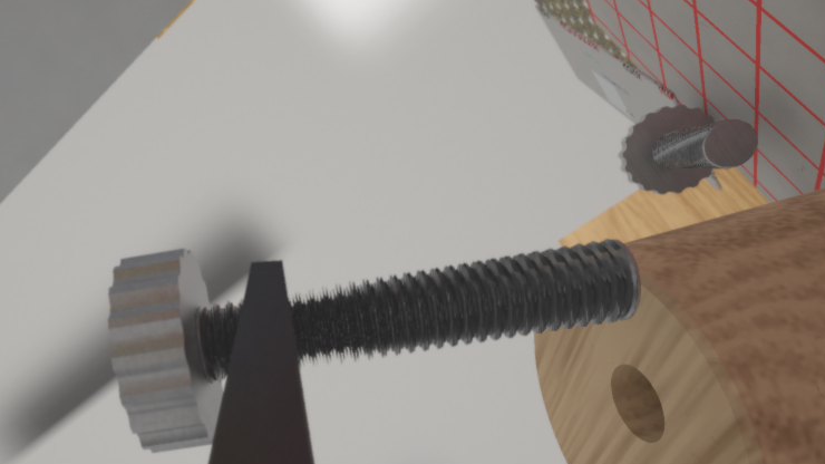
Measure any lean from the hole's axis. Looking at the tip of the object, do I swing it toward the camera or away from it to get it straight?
Away
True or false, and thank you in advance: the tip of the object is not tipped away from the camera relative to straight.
True
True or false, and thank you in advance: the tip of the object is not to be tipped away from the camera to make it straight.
False
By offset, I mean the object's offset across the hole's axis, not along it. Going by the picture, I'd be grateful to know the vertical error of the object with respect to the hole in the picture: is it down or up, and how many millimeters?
Up, 24.4 mm
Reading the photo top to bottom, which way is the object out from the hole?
Toward the top
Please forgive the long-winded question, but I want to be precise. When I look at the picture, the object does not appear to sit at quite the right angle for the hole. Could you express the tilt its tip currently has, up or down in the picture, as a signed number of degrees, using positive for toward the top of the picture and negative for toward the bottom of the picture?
-7°
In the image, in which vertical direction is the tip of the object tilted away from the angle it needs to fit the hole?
Down
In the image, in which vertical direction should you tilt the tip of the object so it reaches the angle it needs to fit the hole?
Up
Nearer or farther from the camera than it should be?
nearer
